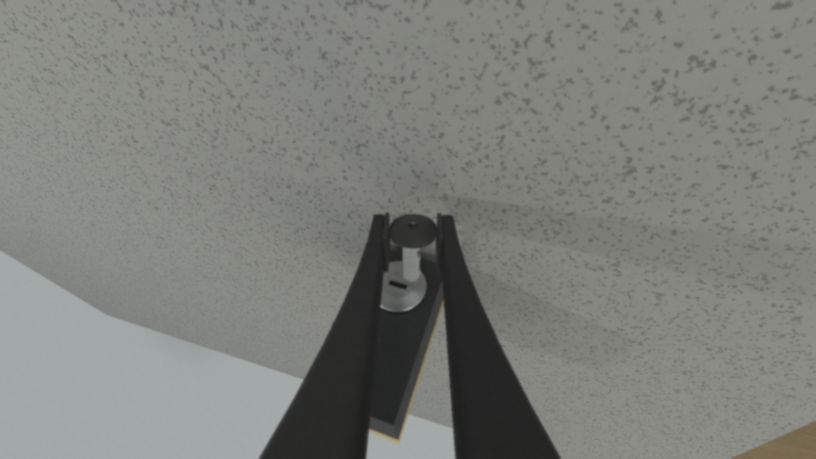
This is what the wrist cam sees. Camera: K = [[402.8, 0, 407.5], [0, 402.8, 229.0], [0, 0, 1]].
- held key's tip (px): (412, 279)
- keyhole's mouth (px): (398, 284)
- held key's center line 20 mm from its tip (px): (412, 254)
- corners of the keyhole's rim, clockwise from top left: (390, 279), (407, 285), (406, 289), (388, 284)
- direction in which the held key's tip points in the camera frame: [0.00, 0.62, 0.78]
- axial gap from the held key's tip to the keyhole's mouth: 0.5 cm
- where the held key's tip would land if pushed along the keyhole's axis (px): (412, 284)
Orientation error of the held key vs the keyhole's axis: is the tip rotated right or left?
left
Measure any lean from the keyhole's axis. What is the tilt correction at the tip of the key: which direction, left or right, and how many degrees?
Right, 2°
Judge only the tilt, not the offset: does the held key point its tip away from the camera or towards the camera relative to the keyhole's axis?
towards
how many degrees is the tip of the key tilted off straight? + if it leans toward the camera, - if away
+3°
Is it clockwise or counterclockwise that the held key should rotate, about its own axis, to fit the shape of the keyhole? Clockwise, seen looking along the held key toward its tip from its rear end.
clockwise
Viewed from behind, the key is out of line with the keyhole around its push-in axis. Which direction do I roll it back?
Clockwise
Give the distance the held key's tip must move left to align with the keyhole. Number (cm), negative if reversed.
0.7
